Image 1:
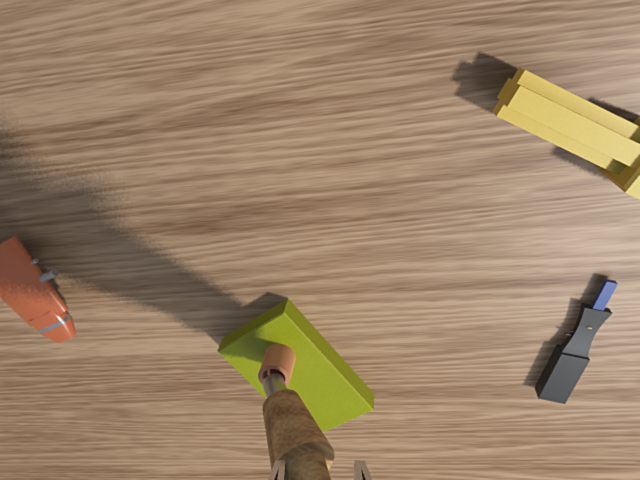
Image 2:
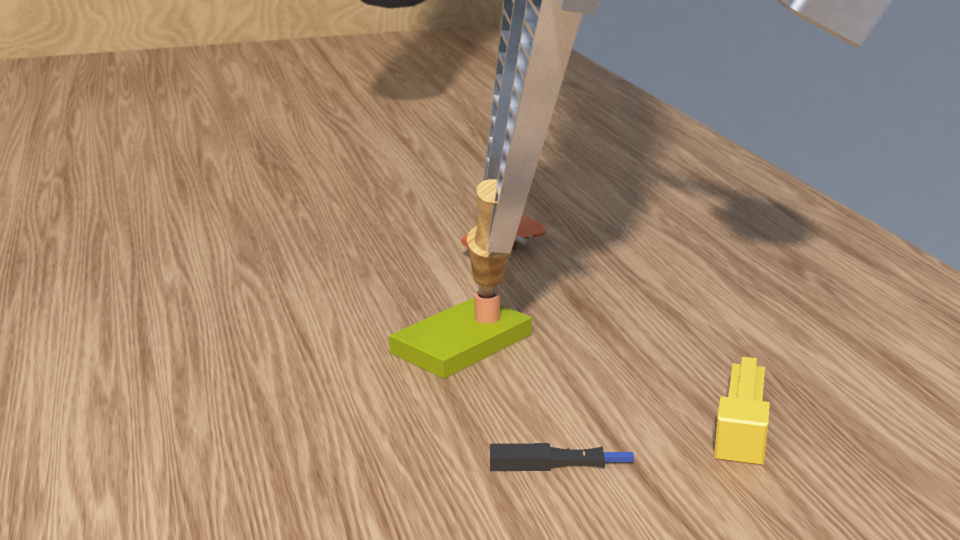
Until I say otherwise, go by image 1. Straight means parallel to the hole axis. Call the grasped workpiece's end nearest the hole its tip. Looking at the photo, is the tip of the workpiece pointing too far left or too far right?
It's pointing too far left.
